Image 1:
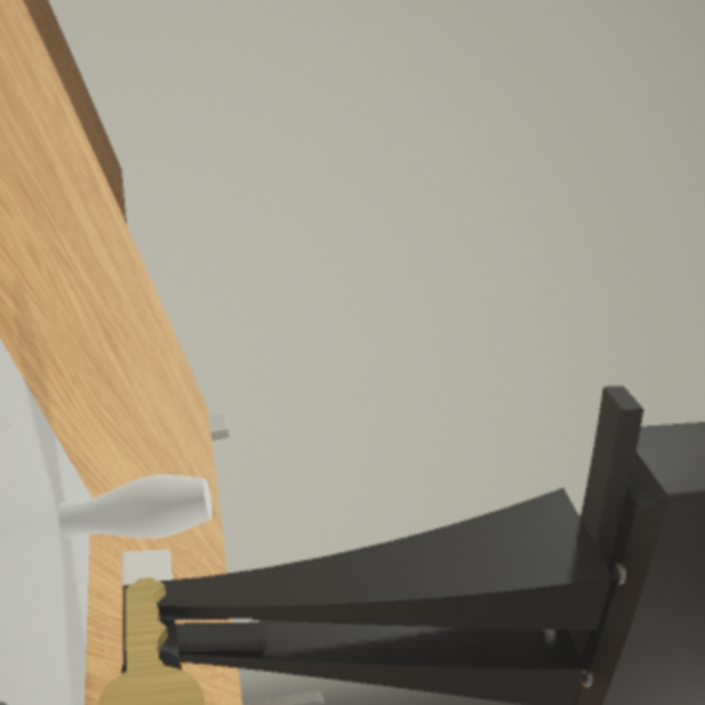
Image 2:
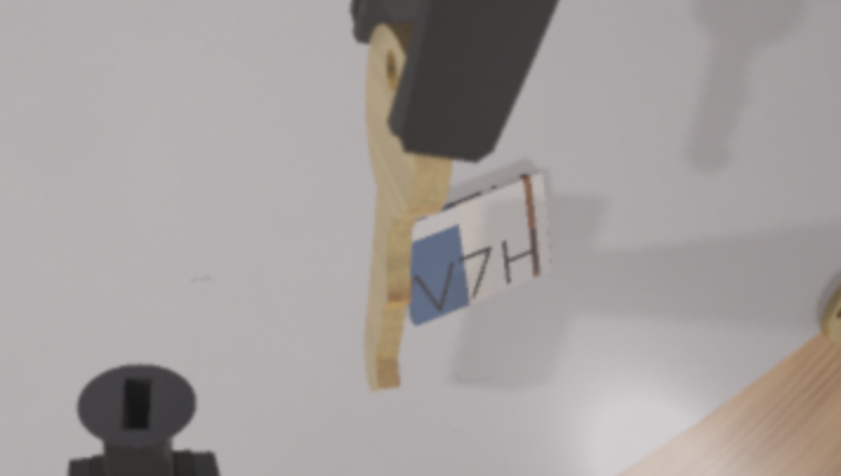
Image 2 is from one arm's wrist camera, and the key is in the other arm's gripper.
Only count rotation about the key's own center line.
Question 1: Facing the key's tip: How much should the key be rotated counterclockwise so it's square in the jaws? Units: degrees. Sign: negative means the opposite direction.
5
